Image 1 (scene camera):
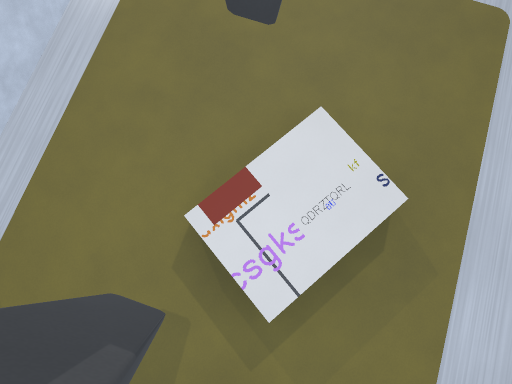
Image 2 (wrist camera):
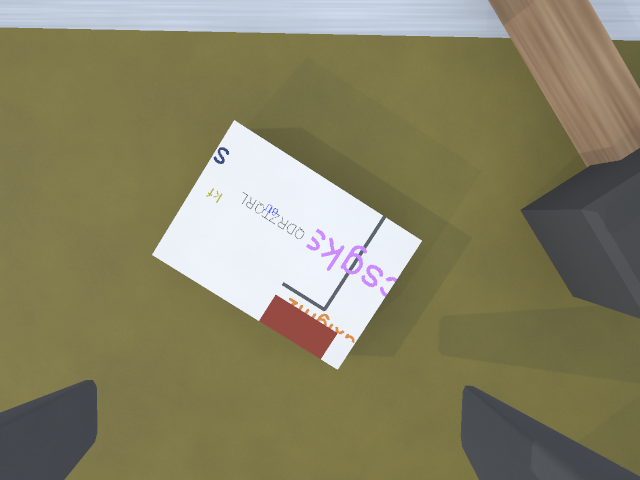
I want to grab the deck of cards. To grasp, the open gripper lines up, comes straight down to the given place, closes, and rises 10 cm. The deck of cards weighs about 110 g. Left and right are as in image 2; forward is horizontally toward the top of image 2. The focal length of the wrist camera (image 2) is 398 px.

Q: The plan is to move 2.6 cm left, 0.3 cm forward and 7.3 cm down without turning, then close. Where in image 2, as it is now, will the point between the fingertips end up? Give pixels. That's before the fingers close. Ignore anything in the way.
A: (239, 328)

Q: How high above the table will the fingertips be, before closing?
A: 1.0 cm

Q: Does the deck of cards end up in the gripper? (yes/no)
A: no

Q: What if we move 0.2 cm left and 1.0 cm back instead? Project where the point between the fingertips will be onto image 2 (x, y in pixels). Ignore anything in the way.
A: (273, 443)

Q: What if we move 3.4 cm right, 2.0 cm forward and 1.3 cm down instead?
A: (389, 329)
